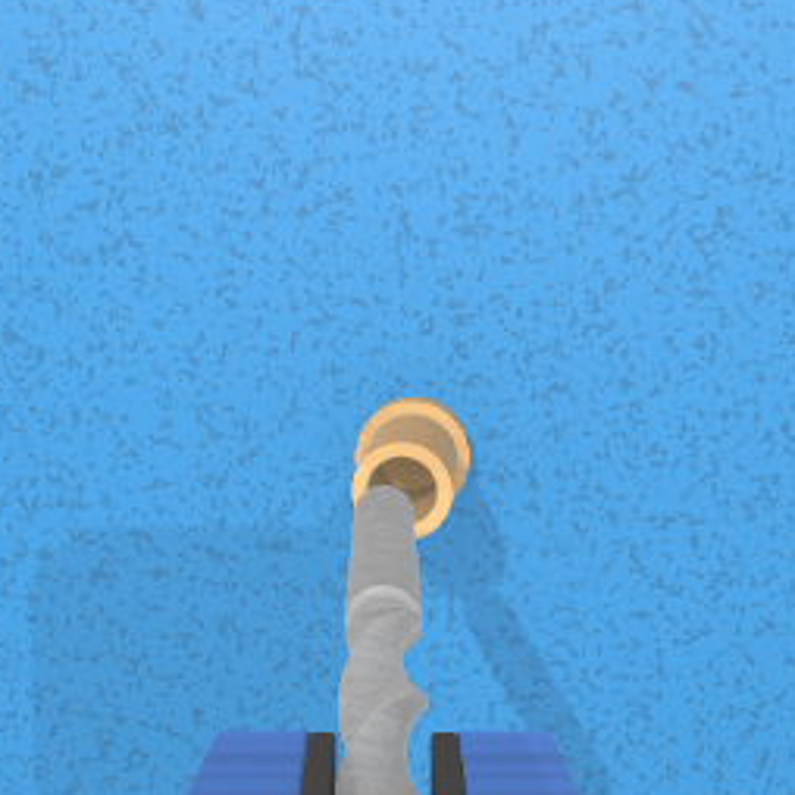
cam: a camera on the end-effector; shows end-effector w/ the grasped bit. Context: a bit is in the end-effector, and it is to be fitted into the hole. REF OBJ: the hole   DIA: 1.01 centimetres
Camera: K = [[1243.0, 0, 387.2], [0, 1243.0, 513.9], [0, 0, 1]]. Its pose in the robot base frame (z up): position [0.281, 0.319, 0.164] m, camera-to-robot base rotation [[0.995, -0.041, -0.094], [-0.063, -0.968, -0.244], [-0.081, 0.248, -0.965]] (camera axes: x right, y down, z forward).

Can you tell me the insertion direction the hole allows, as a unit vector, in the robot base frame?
[0.00, 0.00, -1.00]
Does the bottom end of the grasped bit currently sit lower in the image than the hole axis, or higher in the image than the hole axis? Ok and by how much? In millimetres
Higher, 1.3 mm
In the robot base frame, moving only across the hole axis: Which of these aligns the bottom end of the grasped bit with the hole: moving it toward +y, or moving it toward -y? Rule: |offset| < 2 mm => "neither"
neither
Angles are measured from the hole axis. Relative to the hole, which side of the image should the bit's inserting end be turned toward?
Right
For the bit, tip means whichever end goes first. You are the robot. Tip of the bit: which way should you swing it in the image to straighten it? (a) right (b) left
a
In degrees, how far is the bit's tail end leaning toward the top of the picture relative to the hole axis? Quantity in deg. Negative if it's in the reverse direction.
-1
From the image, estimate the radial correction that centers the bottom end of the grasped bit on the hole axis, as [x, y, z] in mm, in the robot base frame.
[1.1, -1.3, 0.0]
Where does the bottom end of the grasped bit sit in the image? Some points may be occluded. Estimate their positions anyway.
(383, 512)
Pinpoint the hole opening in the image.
(401, 492)
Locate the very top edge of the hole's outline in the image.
(401, 457)
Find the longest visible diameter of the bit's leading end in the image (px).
48 px
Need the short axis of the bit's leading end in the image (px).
46 px
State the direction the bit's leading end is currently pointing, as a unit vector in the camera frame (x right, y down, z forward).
[0.00, -0.27, 0.96]
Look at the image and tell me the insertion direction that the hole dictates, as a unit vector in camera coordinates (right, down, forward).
[0.08, -0.25, 0.97]
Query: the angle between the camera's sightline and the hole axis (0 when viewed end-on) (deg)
14°
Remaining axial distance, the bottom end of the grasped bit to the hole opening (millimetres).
Unclear when looking along the axis: probably 3 to 22 mm. A look from the side would help.
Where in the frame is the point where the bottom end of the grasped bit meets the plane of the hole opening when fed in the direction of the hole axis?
(393, 483)
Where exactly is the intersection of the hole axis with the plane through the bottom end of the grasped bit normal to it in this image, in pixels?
(392, 521)
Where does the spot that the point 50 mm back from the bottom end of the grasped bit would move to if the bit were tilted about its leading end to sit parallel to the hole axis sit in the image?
(337, 647)
